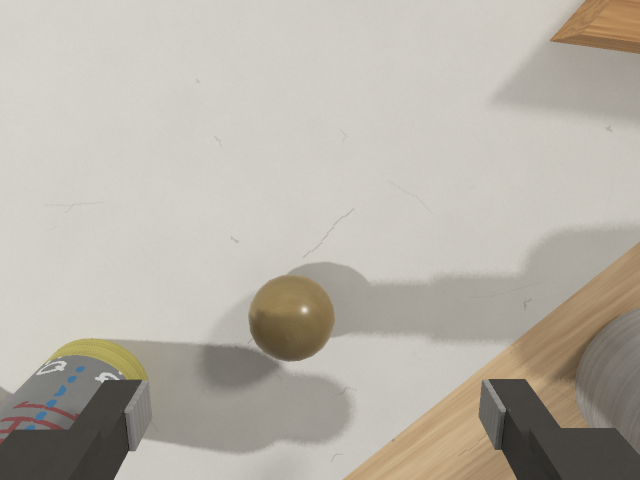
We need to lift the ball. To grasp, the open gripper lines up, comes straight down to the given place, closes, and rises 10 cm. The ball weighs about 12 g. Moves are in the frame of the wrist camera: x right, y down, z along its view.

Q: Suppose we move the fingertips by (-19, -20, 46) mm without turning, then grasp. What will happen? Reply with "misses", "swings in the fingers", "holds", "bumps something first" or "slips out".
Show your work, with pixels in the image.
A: Open fingertips: (139, 310) and (393, 310)
Their height above the table: 19 mm
Way in: clear.
The fingers overlap it by 15 mm from their tips.
Width at the pads: 32 mm
Once gripped, the pads press on it about 10° from head-on.
Weight: about 12 g
Center of mass: (291, 317), 4 mm horizontally from the middle of where it's gripped
The pads can hold that.
Answer: holds

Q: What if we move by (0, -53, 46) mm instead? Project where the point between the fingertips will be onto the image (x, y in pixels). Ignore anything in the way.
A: (316, 224)

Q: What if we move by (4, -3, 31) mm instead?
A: (326, 362)

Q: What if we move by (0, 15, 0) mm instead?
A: (315, 449)
